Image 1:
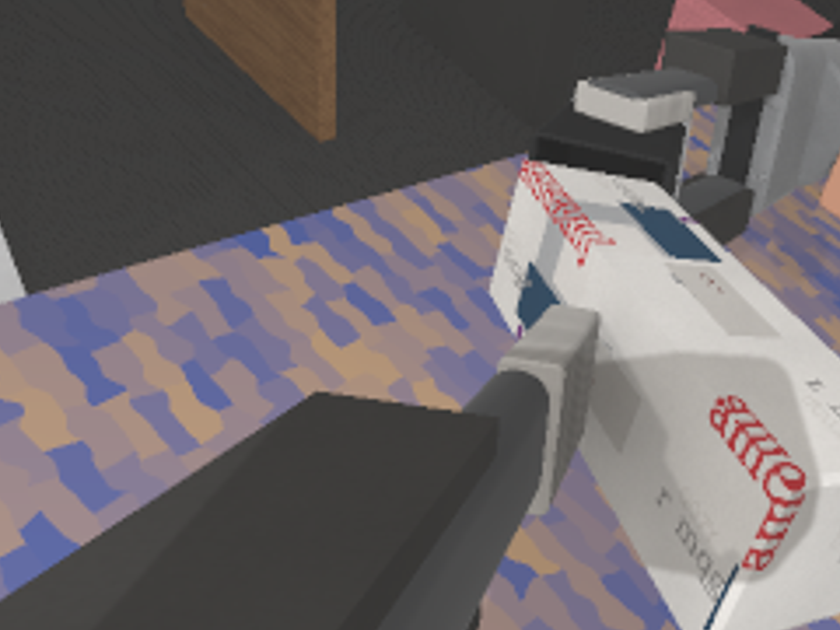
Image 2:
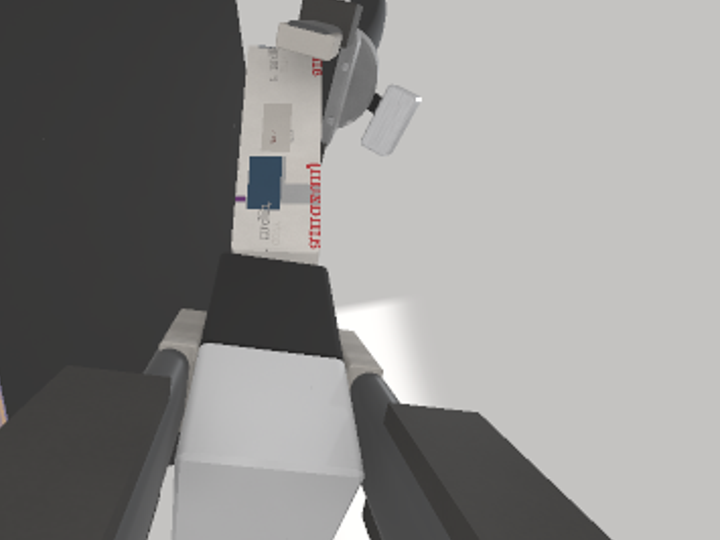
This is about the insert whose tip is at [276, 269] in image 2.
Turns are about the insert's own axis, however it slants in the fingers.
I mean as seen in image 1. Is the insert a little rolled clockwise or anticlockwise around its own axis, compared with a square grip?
Clockwise

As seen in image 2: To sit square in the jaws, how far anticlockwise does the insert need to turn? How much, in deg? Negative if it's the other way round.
-13

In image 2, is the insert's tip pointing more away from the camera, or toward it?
Toward
